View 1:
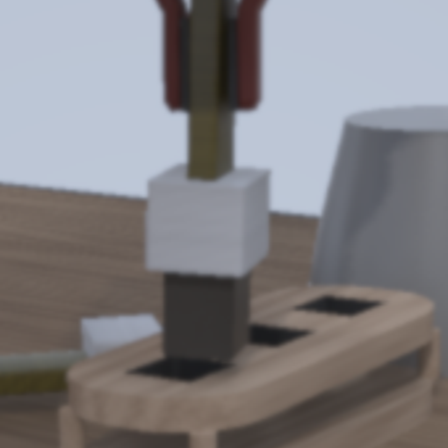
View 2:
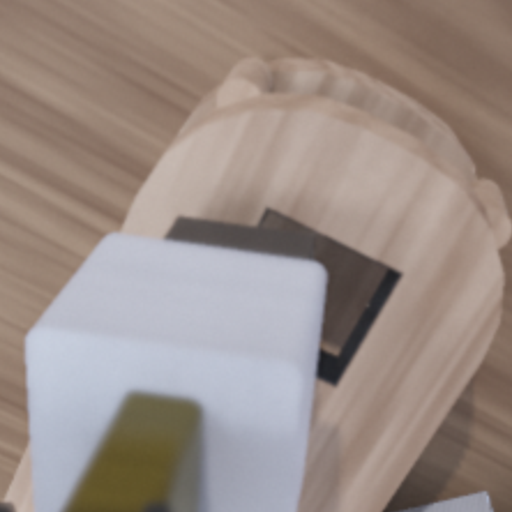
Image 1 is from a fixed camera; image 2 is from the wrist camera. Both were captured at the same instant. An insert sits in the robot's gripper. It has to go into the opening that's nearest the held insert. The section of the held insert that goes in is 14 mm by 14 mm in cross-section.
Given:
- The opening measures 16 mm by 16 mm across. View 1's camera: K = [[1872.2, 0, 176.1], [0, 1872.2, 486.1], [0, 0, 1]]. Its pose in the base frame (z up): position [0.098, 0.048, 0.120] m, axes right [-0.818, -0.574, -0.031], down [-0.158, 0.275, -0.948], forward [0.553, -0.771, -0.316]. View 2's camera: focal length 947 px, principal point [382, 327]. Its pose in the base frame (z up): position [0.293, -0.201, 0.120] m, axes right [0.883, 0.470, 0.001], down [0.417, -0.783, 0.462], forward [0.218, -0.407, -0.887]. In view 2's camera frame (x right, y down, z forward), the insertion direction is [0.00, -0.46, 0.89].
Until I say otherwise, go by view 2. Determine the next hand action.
Tilt the insert's back end 2.6° to the right, pivoting on its tip. Turn it 20.2° clockwise, as seen from its back end. Move the insert 6.7 mm to the right and 2.7 mm further from the camera. Then slide it straight in.

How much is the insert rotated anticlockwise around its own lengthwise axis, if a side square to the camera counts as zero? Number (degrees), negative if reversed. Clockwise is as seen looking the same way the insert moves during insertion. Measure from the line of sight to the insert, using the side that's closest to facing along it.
16.0

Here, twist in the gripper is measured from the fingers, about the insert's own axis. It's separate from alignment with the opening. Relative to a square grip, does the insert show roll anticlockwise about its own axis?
no
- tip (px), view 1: [206, 350]
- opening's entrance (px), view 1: [180, 368]
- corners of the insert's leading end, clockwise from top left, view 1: [164, 355], [181, 340], [246, 345], [231, 361]
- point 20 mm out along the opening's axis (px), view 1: [177, 269]
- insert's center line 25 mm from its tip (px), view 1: [209, 223]
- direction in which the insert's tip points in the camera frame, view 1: [-0.02, 0.95, 0.31]
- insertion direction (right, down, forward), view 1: [0.03, 0.95, 0.32]
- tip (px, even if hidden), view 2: [243, 284]
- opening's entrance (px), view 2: [303, 301]
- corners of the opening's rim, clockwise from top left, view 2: [268, 210], [400, 274], [334, 384], [209, 327]
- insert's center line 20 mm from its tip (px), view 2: [202, 383]
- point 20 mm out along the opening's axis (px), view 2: [287, 395]
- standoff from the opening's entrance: 4.7 mm
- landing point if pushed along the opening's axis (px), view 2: [249, 265]
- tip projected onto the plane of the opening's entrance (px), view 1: [206, 374]
